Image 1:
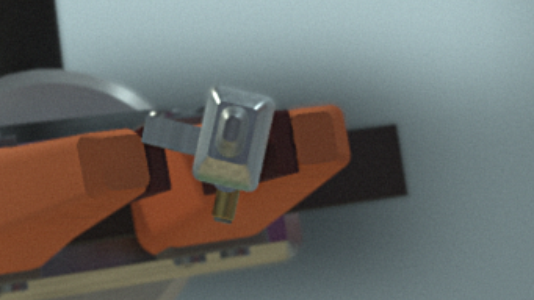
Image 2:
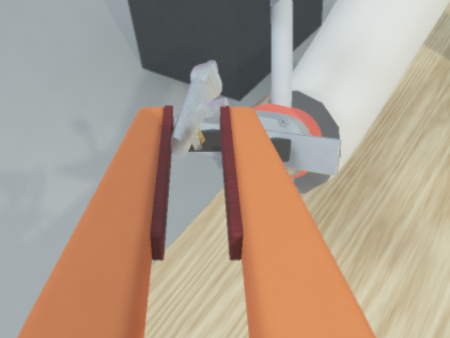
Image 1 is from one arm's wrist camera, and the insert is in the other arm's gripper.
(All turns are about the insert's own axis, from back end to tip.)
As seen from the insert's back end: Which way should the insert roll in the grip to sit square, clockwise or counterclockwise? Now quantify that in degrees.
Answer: 22° clockwise

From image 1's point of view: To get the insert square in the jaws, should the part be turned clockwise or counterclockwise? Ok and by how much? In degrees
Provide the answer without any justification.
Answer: 22° counterclockwise
